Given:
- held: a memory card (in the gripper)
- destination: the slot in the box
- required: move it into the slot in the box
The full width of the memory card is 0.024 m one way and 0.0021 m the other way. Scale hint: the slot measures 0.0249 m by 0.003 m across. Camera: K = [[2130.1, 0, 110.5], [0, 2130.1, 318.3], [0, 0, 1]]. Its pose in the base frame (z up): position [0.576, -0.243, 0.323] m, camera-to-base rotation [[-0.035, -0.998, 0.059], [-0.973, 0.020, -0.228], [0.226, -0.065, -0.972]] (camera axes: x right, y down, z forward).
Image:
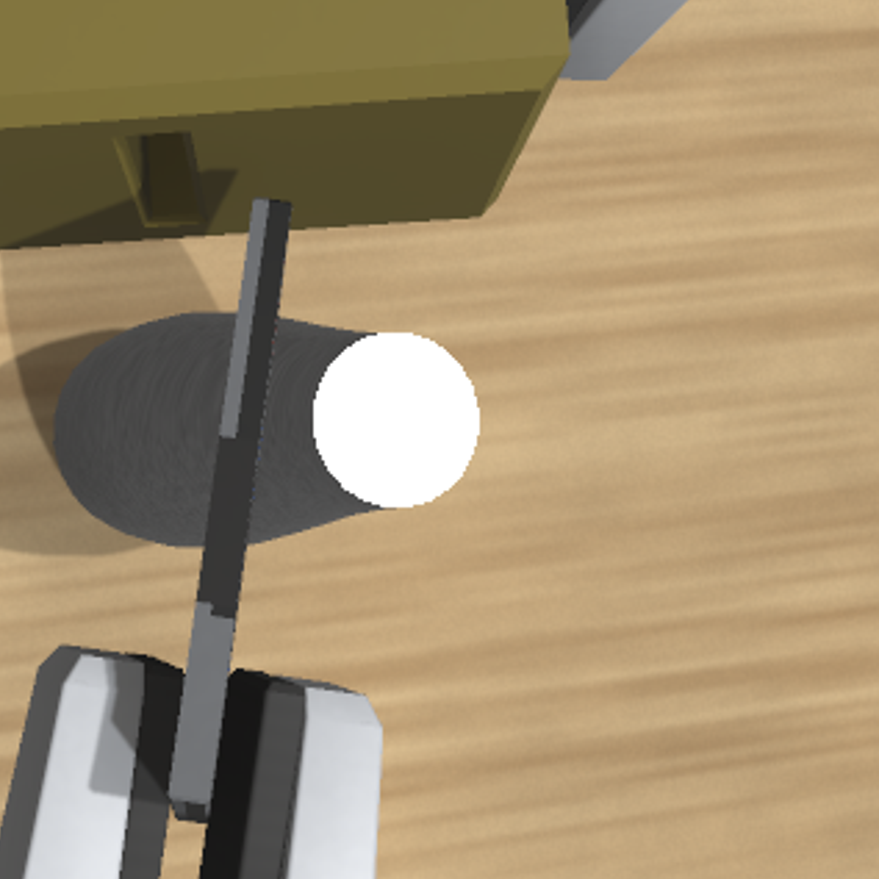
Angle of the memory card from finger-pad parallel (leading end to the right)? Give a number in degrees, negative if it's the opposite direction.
2

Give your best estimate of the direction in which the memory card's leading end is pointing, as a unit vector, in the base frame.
[0.96, -0.23, -0.16]

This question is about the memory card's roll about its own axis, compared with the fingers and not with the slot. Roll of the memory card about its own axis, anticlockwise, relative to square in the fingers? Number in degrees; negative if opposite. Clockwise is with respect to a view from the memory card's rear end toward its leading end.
14

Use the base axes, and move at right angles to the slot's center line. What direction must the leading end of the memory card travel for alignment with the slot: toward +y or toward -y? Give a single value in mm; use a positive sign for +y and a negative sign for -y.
7

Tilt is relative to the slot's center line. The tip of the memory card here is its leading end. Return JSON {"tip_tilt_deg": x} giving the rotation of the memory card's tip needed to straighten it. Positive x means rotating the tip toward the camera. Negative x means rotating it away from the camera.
{"tip_tilt_deg": 8}

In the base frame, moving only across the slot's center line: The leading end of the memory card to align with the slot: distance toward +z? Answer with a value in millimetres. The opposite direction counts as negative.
2

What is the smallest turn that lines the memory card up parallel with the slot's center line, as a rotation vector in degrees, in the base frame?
[1, -4, 13]

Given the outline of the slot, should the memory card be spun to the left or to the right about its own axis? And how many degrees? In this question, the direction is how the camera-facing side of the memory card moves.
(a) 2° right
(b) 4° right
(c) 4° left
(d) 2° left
d

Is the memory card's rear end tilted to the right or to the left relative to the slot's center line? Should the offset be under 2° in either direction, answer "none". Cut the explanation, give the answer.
left

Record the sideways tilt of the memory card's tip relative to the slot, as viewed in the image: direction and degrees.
Right, 11°

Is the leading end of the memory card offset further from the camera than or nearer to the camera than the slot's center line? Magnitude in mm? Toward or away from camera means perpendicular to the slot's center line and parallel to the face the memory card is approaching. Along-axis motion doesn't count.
further, 4 mm

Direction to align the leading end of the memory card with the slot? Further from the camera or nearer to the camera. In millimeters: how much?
nearer, 4 mm
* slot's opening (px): [165, 184]
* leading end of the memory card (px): [267, 264]
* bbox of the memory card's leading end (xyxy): [245, 195, 292, 321]
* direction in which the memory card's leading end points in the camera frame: [0.15, -0.95, 0.26]
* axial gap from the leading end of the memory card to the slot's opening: 4 mm
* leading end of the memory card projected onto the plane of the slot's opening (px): [262, 191]
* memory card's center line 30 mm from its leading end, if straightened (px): [300, 781]
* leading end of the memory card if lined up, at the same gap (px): [169, 259]
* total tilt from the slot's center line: 14°
